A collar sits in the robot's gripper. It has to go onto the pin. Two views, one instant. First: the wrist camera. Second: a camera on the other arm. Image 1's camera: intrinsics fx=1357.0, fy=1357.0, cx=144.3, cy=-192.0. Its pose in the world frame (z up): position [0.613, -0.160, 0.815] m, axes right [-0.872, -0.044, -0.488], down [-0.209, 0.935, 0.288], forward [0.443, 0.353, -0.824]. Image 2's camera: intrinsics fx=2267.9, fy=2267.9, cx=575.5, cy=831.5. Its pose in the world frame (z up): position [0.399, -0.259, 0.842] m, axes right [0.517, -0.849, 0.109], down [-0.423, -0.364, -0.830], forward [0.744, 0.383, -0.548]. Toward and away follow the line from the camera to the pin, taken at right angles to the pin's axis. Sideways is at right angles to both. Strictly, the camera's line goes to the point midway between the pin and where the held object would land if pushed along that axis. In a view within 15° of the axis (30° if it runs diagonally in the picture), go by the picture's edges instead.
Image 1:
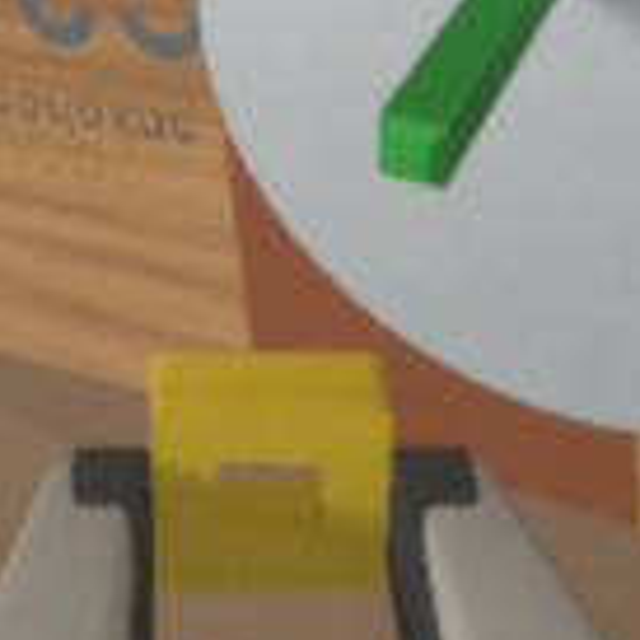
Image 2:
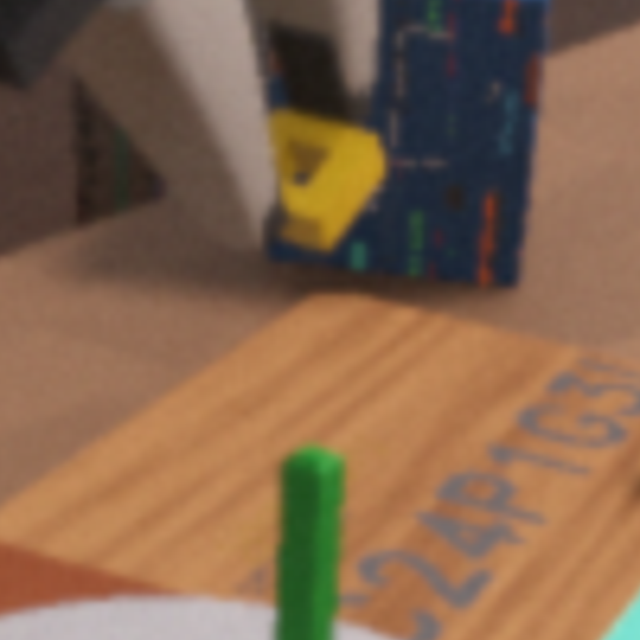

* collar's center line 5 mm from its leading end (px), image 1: (269, 495)
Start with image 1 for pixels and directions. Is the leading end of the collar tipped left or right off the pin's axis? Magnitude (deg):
left, 26°
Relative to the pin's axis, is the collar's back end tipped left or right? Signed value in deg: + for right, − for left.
26
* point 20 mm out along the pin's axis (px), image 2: (320, 316)
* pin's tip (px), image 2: (313, 451)
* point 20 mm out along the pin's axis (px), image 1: (328, 278)
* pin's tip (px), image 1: (407, 158)
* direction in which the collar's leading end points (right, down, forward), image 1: [0.02, -0.33, 0.95]
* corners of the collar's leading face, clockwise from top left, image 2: (286, 143), (388, 170), (327, 252), (224, 223)
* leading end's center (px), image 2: (306, 196)
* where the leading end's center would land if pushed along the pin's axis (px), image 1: (424, 181)
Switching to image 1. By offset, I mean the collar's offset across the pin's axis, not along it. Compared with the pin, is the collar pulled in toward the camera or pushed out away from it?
Pushed out
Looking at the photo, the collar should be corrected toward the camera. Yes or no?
Yes
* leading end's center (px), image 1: (265, 439)
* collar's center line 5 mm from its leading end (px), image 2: (298, 167)
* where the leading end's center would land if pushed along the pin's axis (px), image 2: (295, 451)
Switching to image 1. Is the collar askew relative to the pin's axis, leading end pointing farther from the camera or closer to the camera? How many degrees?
farther, 12°
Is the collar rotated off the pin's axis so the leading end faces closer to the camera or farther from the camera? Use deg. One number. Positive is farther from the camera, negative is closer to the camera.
12
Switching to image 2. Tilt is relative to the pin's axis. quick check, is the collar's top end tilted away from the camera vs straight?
no
